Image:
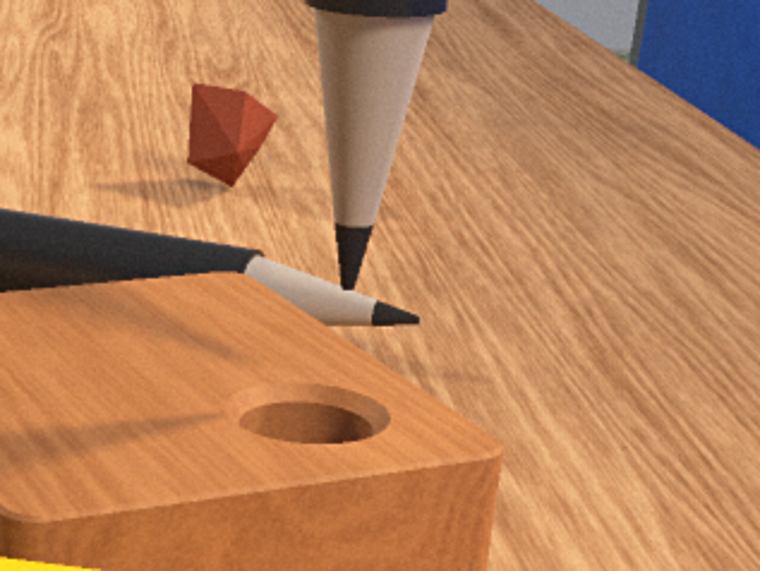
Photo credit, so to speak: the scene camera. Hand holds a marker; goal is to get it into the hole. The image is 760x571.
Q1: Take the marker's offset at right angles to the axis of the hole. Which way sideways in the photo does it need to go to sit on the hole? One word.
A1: left
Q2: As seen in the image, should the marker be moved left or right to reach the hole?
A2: Left
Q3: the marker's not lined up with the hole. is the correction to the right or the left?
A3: to the left
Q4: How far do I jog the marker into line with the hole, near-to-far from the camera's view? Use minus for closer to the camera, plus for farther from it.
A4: -6.7 mm
